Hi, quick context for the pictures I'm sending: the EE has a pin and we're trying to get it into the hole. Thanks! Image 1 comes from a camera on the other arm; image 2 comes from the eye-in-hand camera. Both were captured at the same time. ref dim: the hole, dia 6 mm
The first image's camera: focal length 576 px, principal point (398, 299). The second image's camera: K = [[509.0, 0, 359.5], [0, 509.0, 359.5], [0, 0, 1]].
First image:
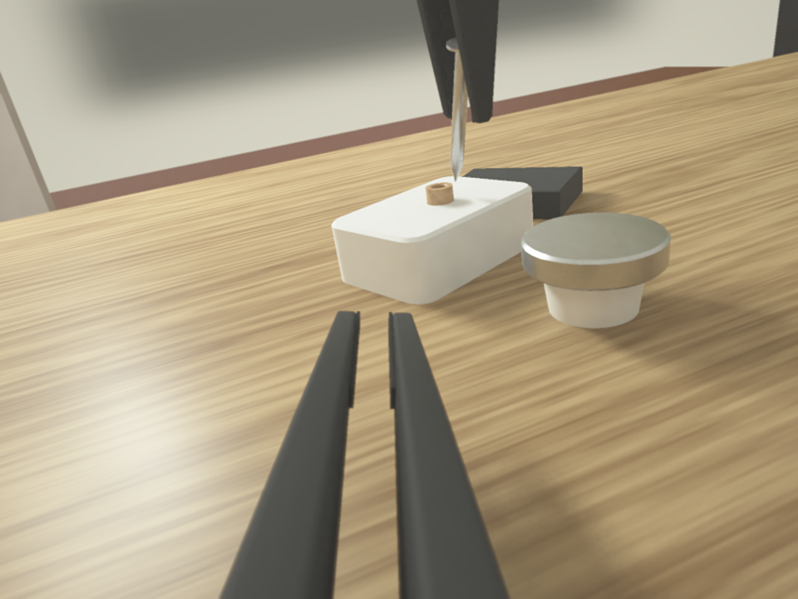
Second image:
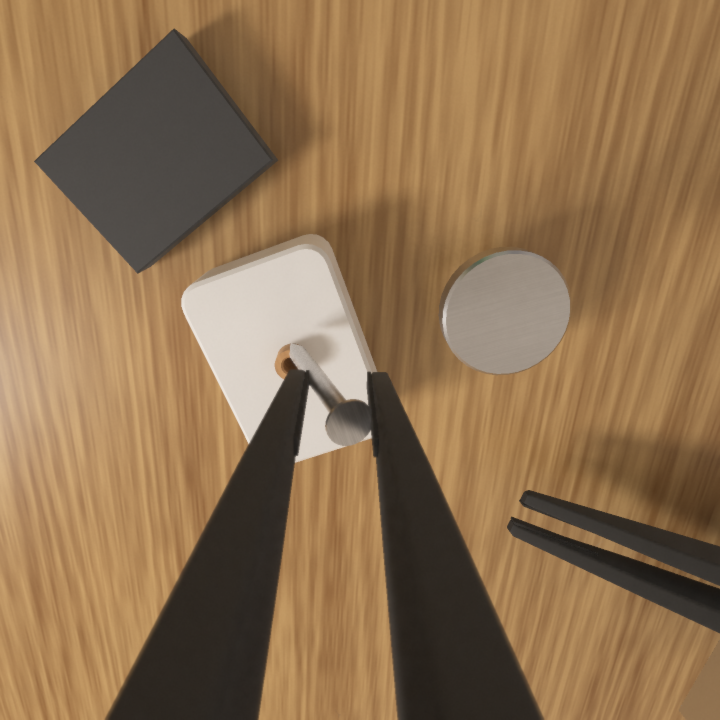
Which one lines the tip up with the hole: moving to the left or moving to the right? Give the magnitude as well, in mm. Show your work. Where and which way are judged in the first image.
Tip at (455, 181), hole at (438, 186)
Gap along the axis ≈ 0.3 mm
Pushed straight in, it lands at (455, 181)
Its miss has a component of 17.1 px to the right
Scale that way ≈ 2.41 px/mm
Offset = 17.1 / 2.41 = 7.1 mm
Answer: 7.1 mm left
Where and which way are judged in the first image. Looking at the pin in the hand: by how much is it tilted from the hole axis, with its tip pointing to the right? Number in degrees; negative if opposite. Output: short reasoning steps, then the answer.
Tip at (455, 181)
30 mm back along its center line: (459, 113)
If it were straight, that would be at (448, 107)
The difference has a component of 10.2 px to the right
At about 2.58 px/mm, that's 10.2 / 2.58 = 4.0 mm
Its back end leans asin(4.0 / 30) = 8° that way, so its tip points to the left
Answer: -8
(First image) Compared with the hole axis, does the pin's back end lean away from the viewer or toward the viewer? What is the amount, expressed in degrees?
19° toward
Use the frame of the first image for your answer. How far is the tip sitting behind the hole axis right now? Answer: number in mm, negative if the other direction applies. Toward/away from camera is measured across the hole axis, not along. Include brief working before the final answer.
The first image: tip at (455, 181), hole at (438, 186)
The second image: tip at (291, 344), hole at (291, 366)
Let g be the gap along the axis, d the offset away from the first image's camera, and s the offset to the right in the first image
s ≈ 7.1 mm
In the first image it looks 1.1 mm out along the axis: 0.97 g + 0.25 d = 1.1
In the second image it looks -1.8 mm across the axis (right is positive): -0.98 d + 0.2 s = -1.8
Solving: g = 0.3 mm, d = 3.3 mm
Answer: 3.3
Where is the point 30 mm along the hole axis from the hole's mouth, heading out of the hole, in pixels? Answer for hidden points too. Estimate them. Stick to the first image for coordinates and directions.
(430, 111)
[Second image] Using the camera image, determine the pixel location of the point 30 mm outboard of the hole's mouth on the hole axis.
(281, 405)
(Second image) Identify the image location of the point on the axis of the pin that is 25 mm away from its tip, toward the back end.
(313, 373)
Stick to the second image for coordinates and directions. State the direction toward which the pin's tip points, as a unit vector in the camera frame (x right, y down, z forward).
[-0.37, -0.36, 0.86]
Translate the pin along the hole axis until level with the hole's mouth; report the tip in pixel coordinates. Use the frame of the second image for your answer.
(291, 344)
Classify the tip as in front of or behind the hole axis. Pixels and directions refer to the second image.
In front
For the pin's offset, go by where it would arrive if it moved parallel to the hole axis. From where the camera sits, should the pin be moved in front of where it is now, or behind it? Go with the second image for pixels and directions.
behind
